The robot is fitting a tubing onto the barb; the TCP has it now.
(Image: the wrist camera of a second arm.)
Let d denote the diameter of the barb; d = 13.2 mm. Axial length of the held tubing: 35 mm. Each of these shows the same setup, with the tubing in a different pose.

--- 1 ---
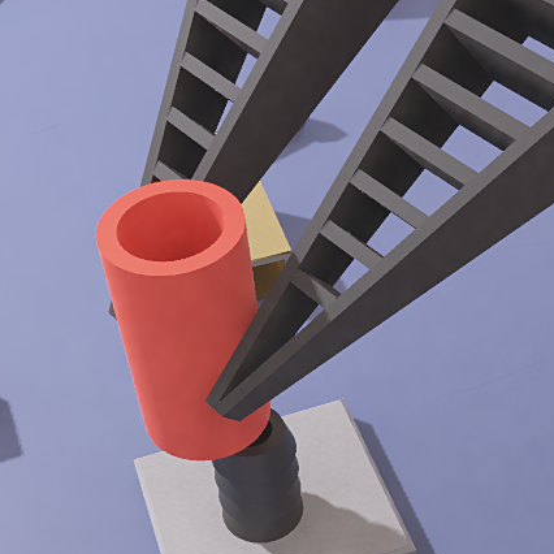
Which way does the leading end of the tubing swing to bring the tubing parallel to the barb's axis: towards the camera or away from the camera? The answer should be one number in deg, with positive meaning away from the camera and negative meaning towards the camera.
0
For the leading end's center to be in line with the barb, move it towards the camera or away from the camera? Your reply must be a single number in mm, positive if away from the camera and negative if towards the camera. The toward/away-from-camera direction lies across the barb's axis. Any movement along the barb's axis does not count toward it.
-1.6
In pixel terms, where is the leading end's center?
(207, 412)
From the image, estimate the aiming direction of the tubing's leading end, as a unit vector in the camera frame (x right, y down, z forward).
[0.06, 0.67, 0.74]

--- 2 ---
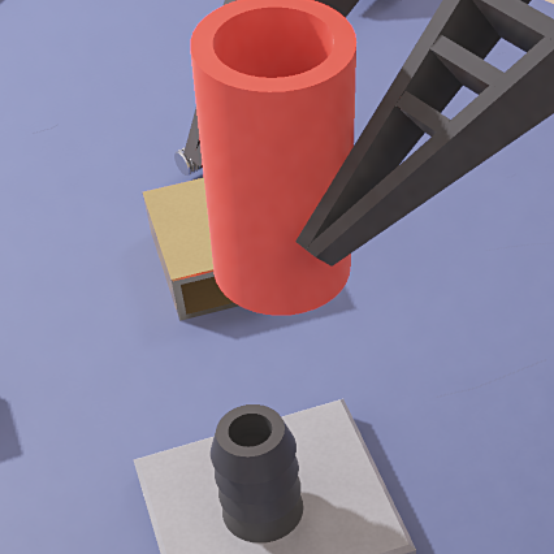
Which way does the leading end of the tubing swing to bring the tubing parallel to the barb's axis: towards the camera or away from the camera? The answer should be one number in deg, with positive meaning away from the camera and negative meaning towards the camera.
-4
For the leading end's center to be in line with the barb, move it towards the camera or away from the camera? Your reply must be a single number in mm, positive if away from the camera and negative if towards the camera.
-5.9
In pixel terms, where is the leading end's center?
(282, 266)
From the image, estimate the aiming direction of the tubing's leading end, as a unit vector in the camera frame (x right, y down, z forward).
[0.00, 0.63, 0.78]

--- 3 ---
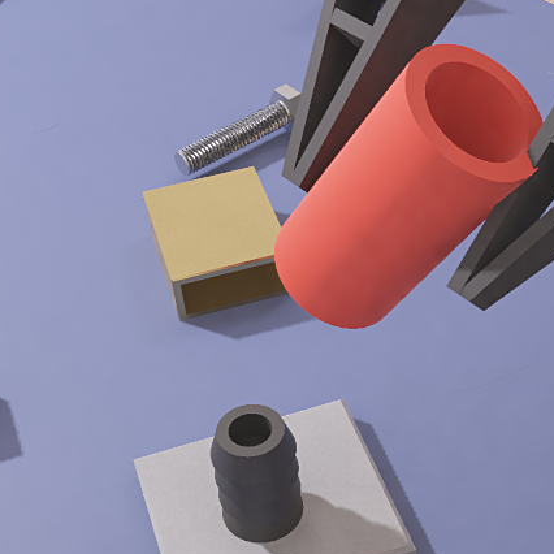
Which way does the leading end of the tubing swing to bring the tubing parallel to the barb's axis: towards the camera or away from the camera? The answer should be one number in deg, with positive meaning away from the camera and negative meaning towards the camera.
-18
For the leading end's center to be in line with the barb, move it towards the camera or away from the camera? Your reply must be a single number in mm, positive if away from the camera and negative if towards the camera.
-5.5
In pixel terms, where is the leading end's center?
(335, 269)
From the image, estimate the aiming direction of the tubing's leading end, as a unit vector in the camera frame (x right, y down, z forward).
[-0.44, 0.41, 0.80]

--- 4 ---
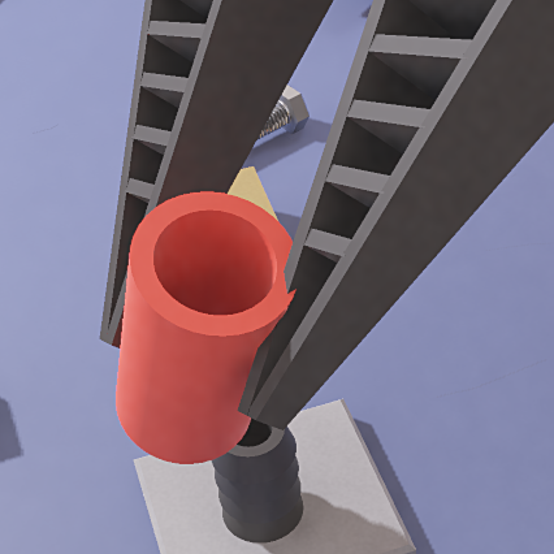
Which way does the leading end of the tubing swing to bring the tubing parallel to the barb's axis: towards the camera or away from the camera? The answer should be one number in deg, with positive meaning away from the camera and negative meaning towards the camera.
-18
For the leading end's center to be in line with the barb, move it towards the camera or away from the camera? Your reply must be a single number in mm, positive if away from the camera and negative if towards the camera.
4.9
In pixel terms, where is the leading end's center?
(184, 402)
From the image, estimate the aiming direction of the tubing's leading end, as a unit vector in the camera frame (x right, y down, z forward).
[-0.20, 0.44, 0.87]

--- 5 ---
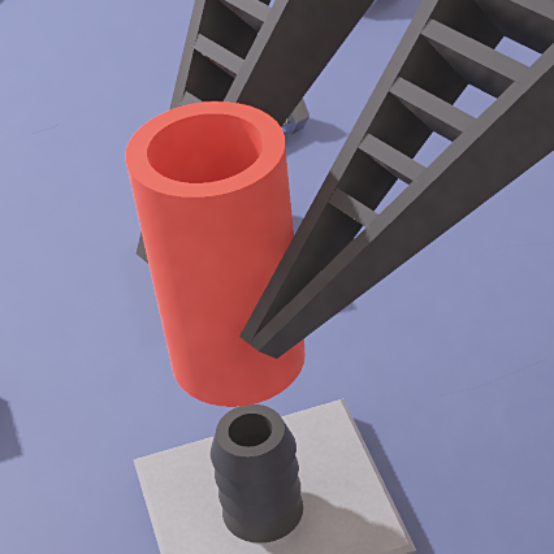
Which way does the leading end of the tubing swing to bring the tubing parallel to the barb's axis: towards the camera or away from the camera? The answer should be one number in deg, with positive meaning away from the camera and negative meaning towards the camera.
0
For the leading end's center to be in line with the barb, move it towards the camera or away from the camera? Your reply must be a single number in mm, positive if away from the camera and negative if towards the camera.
0.0
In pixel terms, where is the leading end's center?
(238, 358)
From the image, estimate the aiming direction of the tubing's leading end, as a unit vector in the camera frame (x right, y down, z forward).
[0.06, 0.67, 0.74]
